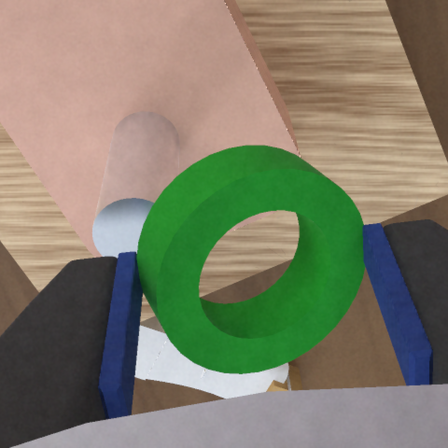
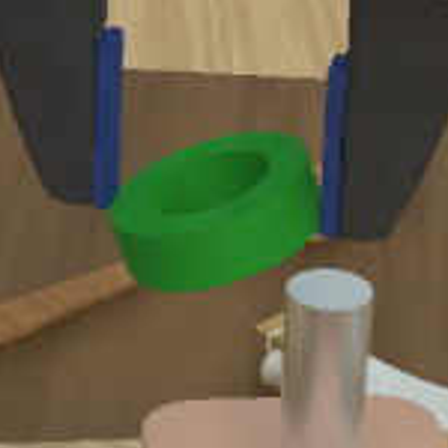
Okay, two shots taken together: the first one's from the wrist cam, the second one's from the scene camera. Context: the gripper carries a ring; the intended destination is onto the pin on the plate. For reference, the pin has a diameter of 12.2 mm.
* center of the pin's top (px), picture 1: (134,234)

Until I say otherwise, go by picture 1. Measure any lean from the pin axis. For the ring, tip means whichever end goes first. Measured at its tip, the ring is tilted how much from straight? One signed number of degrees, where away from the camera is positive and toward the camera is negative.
+6°

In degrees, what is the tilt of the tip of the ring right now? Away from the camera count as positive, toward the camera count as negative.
+6°
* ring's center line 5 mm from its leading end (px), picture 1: (253,261)
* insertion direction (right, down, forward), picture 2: [-0.02, 0.92, 0.38]
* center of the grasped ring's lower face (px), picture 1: (239,245)
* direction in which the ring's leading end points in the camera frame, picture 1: [-0.35, -0.38, 0.85]

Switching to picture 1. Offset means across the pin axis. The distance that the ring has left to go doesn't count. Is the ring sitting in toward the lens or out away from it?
in

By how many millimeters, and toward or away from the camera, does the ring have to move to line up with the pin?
2 mm away from the camera.
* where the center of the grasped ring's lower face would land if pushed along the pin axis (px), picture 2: (225,275)
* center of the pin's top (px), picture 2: (329,289)
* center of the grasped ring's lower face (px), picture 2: (227,239)
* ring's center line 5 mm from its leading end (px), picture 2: (216,208)

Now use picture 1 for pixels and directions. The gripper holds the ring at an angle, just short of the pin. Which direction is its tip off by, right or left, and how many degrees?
Left, 19 degrees
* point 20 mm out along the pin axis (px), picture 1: (123,321)
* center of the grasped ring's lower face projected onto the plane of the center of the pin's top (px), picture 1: (237,223)

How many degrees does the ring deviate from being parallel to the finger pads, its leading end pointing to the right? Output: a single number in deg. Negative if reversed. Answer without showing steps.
-20
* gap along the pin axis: 6 mm
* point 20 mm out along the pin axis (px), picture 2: (337,161)
